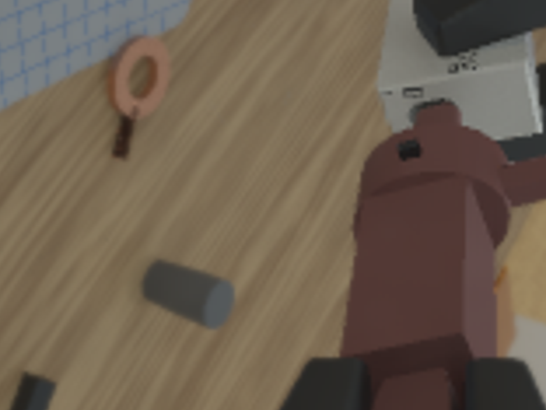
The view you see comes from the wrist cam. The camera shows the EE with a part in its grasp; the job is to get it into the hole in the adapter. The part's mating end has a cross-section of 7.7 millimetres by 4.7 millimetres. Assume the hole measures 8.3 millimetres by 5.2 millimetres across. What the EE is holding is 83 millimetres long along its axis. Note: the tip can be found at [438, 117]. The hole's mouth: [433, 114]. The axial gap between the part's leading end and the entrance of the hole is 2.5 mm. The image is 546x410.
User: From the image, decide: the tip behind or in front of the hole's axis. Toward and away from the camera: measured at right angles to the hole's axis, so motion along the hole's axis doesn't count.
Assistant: in front
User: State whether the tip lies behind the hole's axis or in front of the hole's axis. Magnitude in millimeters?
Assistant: 1 mm in front
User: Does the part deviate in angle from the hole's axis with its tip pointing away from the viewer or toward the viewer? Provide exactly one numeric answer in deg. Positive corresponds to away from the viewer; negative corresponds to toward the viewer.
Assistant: 0
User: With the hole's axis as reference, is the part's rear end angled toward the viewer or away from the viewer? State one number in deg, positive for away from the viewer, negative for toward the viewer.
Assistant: 0
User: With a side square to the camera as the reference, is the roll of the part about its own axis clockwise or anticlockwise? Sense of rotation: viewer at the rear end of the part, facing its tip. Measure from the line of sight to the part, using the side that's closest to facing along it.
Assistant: anticlockwise
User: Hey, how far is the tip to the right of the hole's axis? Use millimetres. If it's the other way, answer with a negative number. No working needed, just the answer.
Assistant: 1
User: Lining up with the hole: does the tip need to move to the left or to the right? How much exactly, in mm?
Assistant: 1 mm left
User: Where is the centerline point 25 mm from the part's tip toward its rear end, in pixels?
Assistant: [431, 214]
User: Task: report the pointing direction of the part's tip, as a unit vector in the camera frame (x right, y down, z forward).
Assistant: [-0.01, -0.70, 0.72]
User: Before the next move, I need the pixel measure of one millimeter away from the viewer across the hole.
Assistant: 5.2
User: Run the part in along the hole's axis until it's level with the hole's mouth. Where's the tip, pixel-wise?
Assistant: [438, 109]
